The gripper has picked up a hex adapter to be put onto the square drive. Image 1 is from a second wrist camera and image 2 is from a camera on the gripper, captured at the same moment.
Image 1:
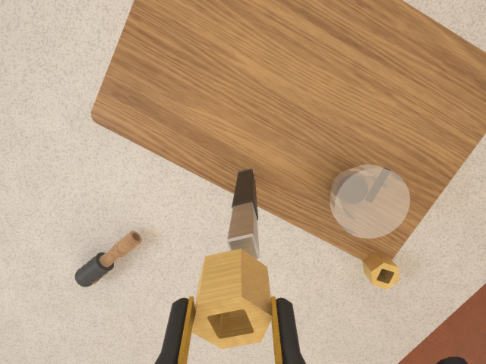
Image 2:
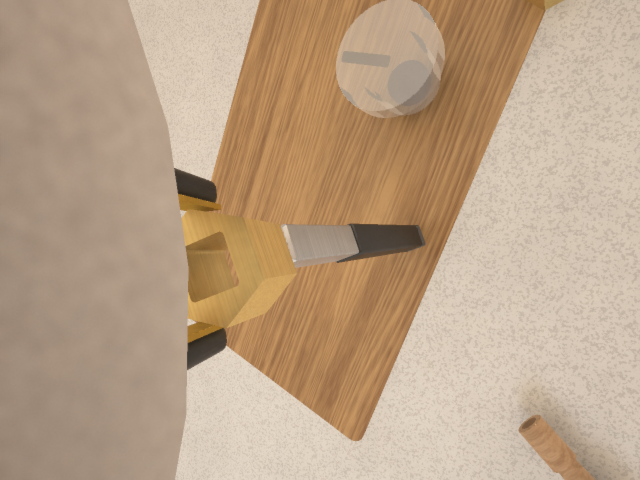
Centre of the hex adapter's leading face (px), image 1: [232, 274]
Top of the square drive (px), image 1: [243, 249]
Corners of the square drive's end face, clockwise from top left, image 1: [228, 241], [251, 236], [257, 257], [235, 262]
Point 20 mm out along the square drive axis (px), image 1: [242, 274]
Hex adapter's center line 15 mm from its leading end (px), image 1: [231, 306]
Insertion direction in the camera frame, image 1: [0.02, -0.24, 0.97]
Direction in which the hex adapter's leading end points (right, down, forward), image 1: [-0.01, -0.49, 0.87]
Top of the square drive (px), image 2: [274, 248]
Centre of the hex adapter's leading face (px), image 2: [250, 264]
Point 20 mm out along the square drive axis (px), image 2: [230, 251]
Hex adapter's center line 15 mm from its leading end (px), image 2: [223, 266]
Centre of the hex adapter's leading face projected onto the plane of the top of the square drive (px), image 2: [282, 260]
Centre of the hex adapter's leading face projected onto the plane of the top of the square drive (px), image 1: [234, 255]

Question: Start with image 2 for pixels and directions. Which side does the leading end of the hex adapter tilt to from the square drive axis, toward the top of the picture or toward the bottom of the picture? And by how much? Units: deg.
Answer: 1.7 degrees down

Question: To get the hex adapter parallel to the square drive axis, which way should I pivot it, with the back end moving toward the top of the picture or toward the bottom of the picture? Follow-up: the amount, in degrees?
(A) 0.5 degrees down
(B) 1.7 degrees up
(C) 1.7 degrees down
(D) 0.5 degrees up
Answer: C

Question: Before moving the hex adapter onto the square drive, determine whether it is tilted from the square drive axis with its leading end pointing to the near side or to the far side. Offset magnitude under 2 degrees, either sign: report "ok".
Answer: Far side

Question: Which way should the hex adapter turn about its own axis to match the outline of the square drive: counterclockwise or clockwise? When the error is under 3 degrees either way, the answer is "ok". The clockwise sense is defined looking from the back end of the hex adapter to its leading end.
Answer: ok

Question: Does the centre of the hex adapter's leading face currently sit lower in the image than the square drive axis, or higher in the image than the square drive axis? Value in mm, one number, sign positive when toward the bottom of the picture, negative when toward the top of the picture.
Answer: 4.0

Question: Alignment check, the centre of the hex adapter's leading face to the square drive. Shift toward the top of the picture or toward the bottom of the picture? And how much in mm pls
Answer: 4.0 mm up

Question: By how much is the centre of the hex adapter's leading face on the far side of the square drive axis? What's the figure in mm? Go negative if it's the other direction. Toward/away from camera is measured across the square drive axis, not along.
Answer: -2.7
